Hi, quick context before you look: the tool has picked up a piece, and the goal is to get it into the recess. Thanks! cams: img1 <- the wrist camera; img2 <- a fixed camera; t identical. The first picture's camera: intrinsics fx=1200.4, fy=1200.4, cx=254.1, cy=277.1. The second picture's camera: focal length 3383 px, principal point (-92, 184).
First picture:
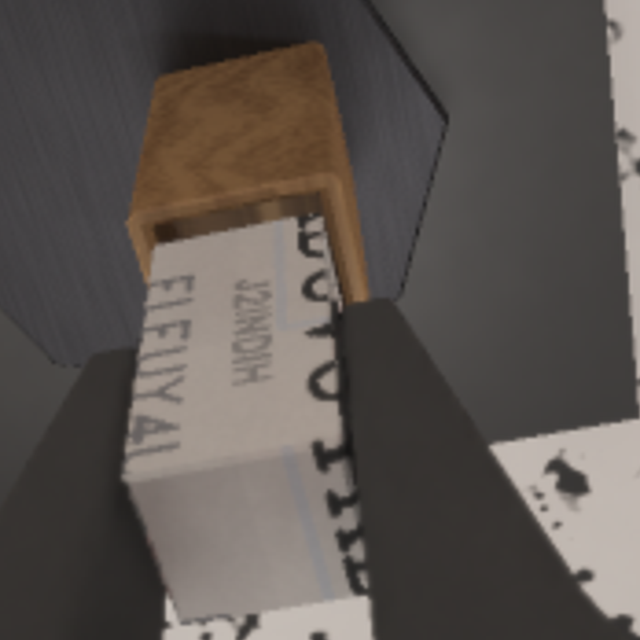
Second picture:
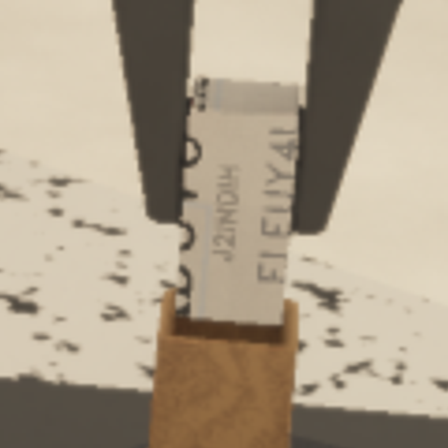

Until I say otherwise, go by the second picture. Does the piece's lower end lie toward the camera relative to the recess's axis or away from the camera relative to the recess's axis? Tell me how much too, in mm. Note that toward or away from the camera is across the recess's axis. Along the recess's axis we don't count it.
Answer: 0 mm
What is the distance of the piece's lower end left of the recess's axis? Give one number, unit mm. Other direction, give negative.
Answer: 0
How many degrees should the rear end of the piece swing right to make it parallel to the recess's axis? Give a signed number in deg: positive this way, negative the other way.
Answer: 0.3
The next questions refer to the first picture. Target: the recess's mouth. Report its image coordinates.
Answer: (254, 284)
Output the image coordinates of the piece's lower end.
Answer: (255, 296)
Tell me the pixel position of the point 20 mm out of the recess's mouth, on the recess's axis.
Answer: (253, 394)
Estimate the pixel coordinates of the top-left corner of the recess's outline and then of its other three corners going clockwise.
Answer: (151, 230), (320, 195), (353, 336), (195, 366)
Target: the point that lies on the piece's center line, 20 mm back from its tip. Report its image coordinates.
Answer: (256, 410)
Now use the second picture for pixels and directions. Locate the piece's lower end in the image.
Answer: (229, 303)
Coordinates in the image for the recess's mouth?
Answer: (229, 318)
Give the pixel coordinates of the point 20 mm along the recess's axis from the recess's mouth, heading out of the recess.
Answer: (238, 208)
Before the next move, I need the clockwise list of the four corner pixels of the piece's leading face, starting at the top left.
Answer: (181, 281), (280, 290), (278, 325), (177, 317)
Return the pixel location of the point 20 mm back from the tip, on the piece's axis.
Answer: (238, 192)
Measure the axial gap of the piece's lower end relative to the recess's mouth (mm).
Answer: 3
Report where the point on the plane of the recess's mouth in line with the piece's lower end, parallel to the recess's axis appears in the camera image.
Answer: (228, 318)
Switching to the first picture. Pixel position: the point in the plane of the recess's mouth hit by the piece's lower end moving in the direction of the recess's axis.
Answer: (255, 282)
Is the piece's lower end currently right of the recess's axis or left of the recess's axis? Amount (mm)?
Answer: 0 mm
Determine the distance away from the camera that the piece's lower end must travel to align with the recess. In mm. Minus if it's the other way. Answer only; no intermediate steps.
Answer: 0
